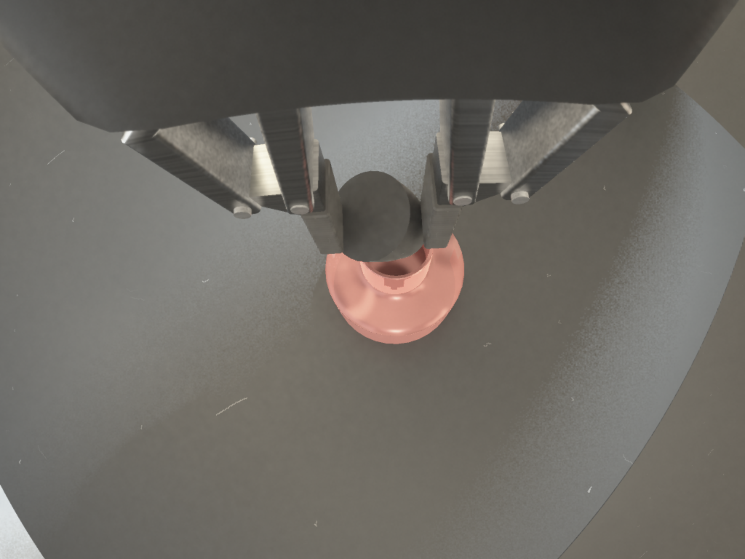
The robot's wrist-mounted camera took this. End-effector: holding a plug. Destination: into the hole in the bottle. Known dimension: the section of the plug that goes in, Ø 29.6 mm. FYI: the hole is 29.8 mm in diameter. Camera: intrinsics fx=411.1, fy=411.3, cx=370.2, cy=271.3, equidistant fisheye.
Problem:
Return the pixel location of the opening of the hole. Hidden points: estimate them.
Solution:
(395, 241)

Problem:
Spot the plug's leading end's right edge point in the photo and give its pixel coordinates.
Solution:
(429, 224)

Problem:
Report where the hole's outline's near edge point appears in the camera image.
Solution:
(394, 275)

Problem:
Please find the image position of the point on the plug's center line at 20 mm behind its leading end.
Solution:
(373, 217)

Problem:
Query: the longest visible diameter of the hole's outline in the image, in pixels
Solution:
70 px

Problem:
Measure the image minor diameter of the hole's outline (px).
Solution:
65 px

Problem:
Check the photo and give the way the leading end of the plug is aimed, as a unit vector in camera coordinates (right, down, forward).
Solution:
[0.49, 0.05, 0.87]

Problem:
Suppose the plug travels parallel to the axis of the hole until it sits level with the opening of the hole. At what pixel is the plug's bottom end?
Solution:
(398, 240)

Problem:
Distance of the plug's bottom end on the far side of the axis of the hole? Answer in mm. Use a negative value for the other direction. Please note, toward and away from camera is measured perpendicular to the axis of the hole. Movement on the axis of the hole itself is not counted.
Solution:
0.7

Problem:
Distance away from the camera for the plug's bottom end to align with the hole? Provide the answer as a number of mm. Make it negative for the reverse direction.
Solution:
-0.7

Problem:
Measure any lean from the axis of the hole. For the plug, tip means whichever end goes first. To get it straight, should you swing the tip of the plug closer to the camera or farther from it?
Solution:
closer

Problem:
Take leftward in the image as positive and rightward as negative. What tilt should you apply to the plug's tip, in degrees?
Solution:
26°

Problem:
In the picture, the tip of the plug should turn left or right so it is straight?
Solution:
left
